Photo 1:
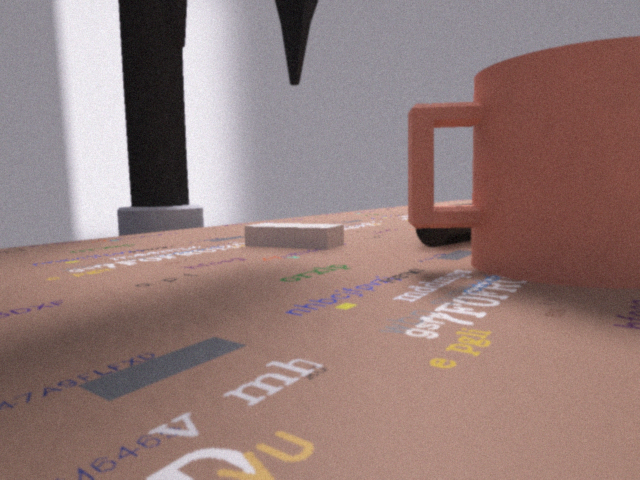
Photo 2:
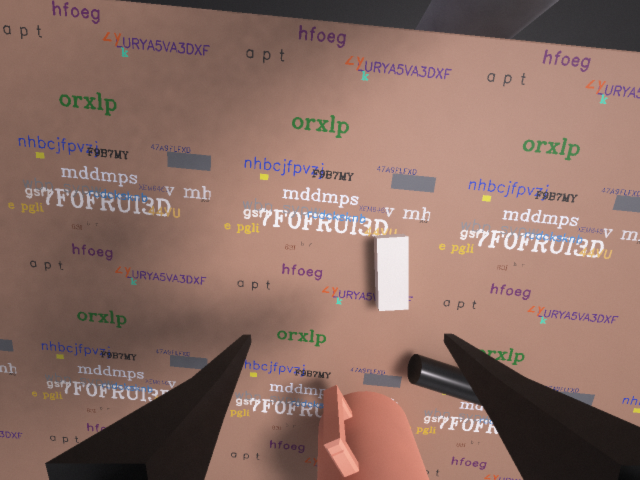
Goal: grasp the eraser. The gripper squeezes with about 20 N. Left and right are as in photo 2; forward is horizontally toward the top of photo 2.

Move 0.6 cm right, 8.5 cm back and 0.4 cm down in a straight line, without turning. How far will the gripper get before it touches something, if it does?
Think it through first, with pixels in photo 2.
Path of the gripper's tip: (347, 337) to (353, 478)
Height above the table: 9.9 cm to 9.5 cm
Nothing is in the way.
Answer: All the way
